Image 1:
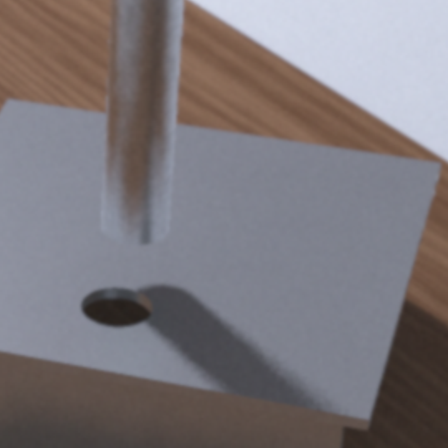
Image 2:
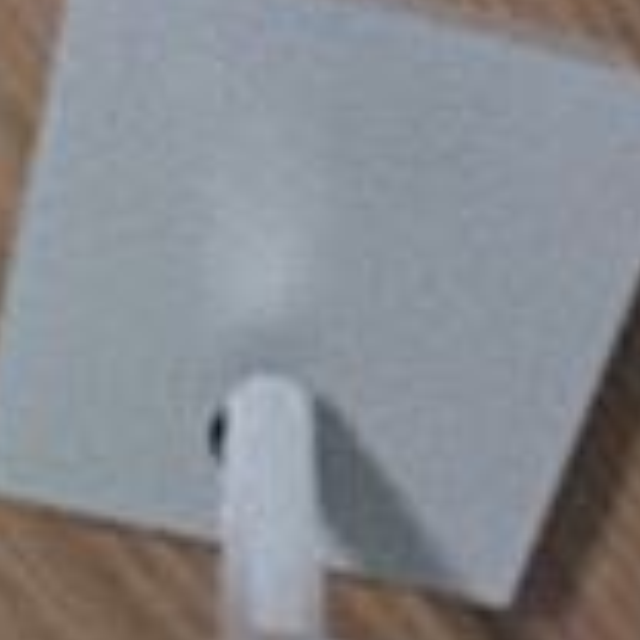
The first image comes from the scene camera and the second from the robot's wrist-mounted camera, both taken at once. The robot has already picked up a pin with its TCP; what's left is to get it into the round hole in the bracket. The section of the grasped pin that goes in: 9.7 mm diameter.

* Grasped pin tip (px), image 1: (134, 227)
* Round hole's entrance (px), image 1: (116, 307)
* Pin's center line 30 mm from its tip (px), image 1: (144, 41)
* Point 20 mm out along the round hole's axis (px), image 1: (122, 188)
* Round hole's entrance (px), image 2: (250, 438)
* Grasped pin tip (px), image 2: (269, 413)
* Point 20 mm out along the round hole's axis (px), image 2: (248, 526)
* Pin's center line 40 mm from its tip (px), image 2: (271, 618)
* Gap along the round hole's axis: 8.6 mm
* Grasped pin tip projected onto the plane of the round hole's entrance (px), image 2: (269, 379)
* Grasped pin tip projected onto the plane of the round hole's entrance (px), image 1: (132, 276)
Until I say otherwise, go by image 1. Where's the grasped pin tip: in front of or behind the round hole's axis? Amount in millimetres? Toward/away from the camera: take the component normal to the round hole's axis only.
Behind, 8.2 mm
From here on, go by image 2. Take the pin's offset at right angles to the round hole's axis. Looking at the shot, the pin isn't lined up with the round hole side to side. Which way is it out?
Right
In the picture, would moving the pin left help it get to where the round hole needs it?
Yes
